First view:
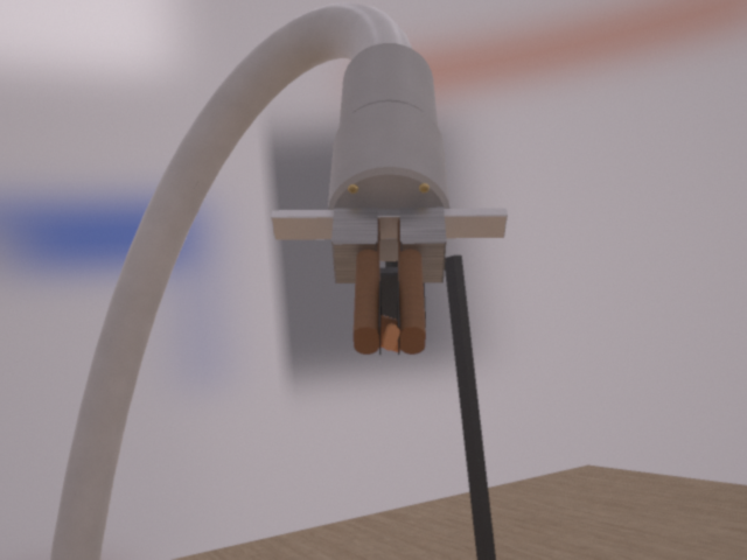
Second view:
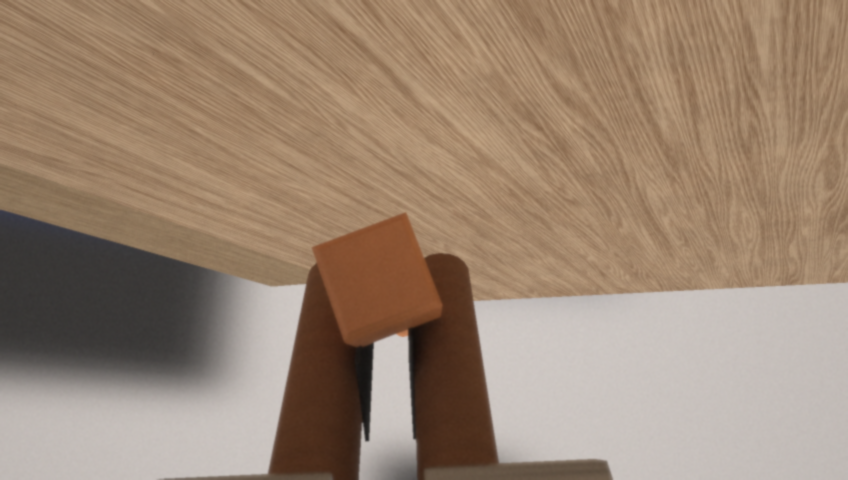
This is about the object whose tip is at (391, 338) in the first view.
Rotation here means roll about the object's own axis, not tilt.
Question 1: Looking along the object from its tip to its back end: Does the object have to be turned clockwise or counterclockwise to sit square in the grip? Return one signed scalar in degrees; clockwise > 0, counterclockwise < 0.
-18.5

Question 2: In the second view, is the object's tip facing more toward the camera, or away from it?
away

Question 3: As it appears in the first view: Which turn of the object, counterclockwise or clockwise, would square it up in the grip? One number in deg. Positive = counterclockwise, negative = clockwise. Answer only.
18.5

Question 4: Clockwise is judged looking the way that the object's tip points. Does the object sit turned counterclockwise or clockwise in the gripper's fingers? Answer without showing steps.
counterclockwise
